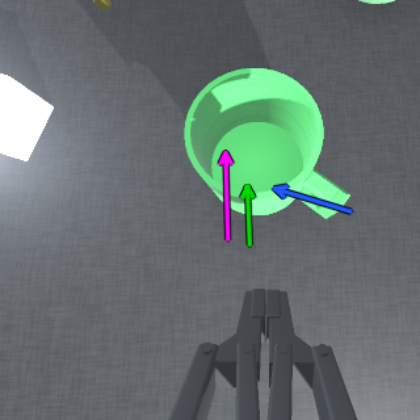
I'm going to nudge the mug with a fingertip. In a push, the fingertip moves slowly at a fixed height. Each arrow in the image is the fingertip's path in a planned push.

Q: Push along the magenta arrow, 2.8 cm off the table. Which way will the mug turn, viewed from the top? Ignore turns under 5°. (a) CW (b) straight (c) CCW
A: a
